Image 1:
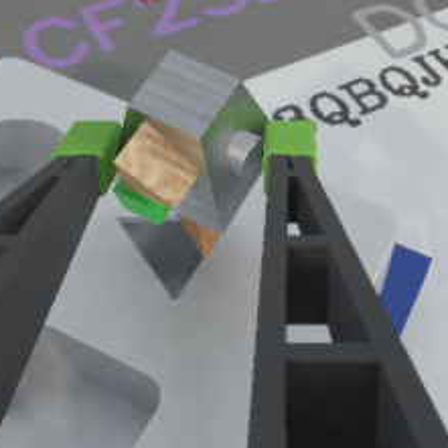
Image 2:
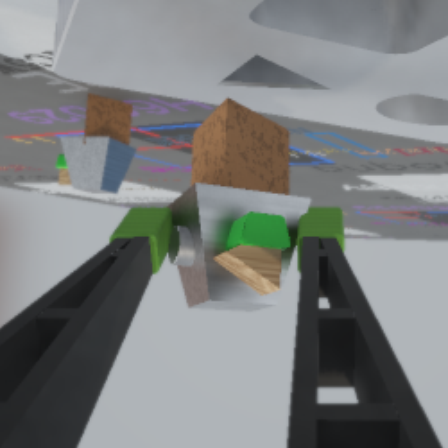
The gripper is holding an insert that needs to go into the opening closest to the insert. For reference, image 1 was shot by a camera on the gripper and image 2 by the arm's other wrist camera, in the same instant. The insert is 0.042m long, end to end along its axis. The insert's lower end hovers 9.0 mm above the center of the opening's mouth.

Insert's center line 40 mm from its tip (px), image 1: [186, 100]
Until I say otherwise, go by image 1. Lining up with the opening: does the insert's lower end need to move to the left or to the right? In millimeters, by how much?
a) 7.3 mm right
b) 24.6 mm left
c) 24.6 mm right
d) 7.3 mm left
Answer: d
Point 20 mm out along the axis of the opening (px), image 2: [261, 166]
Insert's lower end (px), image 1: [206, 206]
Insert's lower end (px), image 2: [237, 119]
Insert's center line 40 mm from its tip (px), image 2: [232, 295]
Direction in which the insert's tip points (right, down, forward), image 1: [0.02, 0.54, 0.84]
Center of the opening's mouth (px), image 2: [268, 77]
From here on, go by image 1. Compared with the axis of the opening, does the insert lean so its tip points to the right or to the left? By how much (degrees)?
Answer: Right, 5°
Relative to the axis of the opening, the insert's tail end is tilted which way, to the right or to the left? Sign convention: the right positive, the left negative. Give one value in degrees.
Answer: -5
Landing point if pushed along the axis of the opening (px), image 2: [240, 81]
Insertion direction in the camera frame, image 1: [-0.05, 0.66, 0.75]
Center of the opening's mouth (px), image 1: [175, 244]
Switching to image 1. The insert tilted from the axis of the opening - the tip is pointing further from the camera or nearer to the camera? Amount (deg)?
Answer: Further, 8°
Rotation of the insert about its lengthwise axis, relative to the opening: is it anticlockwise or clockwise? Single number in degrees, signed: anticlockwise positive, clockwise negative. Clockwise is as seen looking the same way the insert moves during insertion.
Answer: -2
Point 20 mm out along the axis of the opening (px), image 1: [171, 189]
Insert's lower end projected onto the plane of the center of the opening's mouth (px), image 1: [206, 230]
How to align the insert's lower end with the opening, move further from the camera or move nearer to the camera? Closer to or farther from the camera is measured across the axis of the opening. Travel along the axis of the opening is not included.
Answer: Nearer
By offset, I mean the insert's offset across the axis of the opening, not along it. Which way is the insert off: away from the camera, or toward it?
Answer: away
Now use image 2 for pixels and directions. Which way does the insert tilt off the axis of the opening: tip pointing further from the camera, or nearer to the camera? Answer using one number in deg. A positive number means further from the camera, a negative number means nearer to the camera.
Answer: 9
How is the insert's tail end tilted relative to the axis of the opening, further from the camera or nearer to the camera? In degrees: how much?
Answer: Nearer, 9°
